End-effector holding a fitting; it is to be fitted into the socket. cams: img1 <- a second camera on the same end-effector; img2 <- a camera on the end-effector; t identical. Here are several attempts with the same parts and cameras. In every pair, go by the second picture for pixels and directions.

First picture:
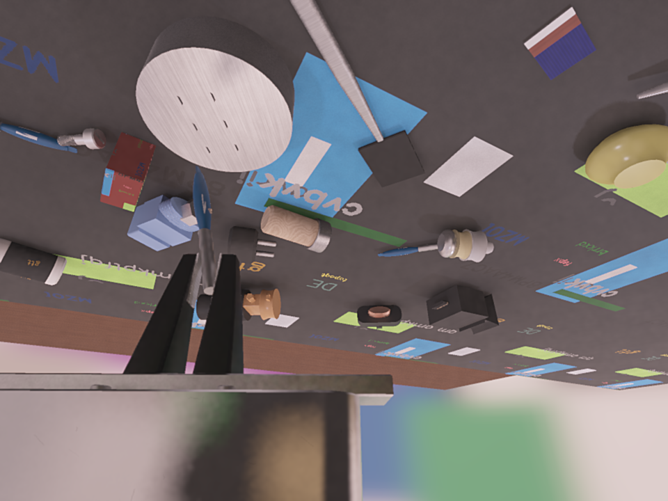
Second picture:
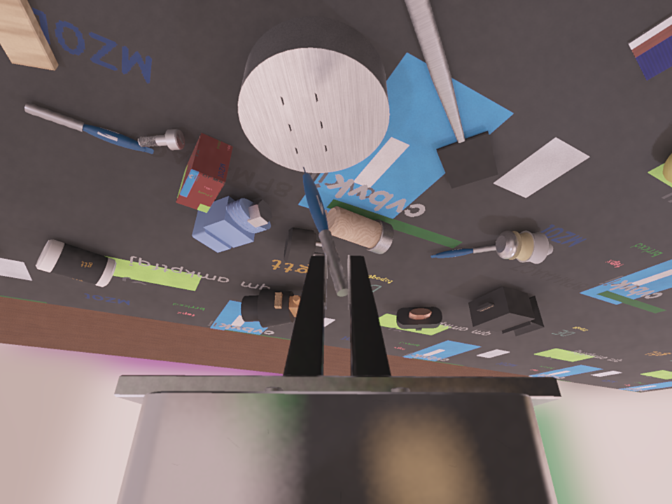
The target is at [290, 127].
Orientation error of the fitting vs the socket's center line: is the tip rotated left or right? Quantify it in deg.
left, 15.2°
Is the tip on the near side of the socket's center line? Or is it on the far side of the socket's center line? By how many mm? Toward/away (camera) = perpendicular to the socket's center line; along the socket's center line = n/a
near side, 5.3 mm
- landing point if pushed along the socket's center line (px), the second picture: [307, 121]

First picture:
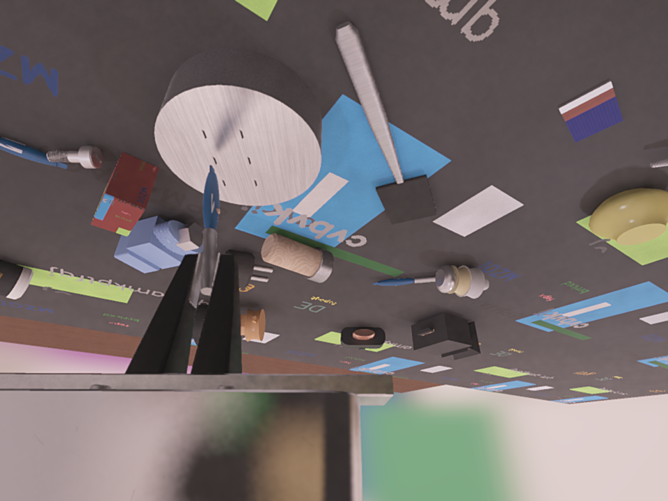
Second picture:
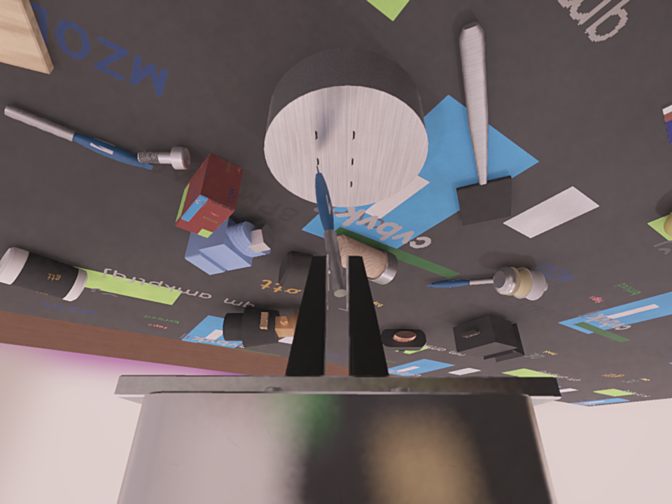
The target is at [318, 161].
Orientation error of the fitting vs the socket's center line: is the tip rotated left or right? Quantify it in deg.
left, 9.0°
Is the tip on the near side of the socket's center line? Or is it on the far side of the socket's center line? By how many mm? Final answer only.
near side, 1.3 mm
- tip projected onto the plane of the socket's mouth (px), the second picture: [318, 159]

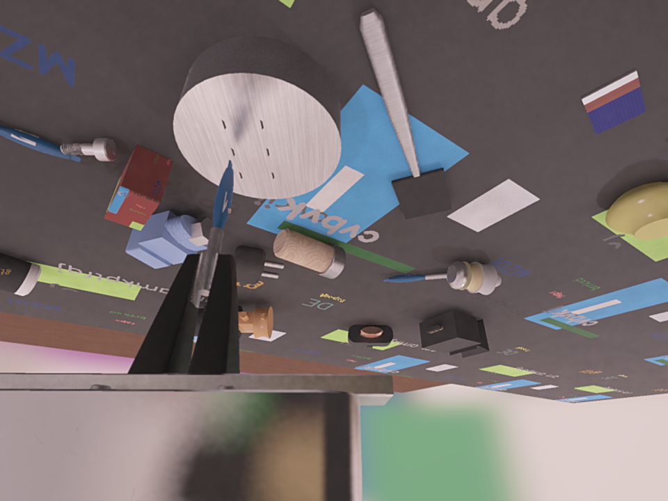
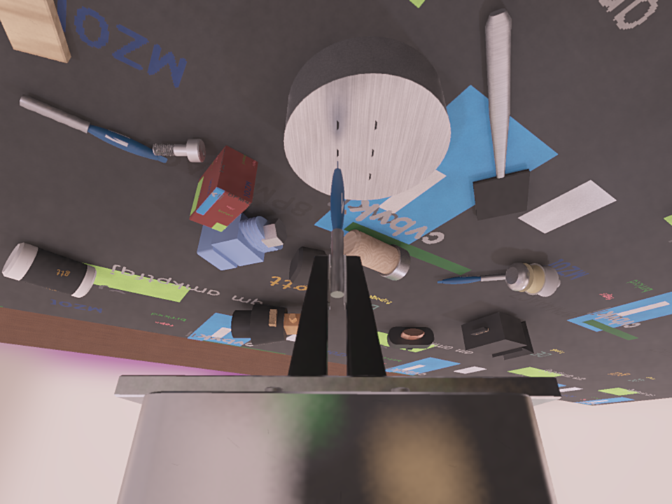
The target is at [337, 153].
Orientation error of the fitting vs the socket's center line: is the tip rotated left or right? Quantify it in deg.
0.0°
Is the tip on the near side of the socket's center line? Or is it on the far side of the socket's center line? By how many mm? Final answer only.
0.0 mm
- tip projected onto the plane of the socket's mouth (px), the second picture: [337, 153]
